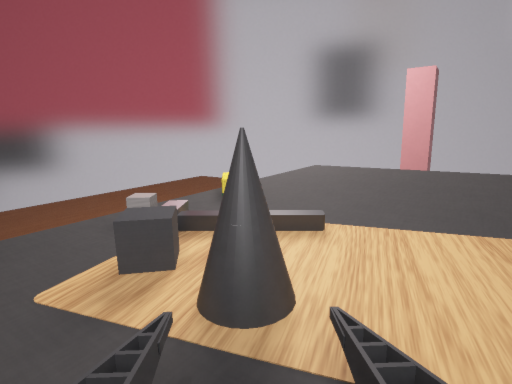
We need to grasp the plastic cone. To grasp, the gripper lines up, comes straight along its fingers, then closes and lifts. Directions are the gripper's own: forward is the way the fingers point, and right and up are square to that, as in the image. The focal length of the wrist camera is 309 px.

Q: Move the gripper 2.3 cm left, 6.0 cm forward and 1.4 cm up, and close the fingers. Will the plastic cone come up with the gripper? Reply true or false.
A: false

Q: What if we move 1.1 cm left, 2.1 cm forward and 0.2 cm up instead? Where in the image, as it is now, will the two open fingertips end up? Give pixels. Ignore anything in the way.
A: [161, 291] and [300, 287]

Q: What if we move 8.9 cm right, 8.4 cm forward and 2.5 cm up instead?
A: [319, 214] and [420, 211]

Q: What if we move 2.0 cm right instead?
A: [214, 315] and [369, 310]

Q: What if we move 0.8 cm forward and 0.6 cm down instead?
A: [177, 318] and [324, 313]

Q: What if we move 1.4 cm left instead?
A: [143, 317] and [300, 312]

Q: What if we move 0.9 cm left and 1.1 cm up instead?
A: [152, 296] and [311, 291]

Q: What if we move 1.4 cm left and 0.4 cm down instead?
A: [143, 325] and [300, 319]

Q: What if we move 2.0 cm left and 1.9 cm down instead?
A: [134, 353] and [288, 348]
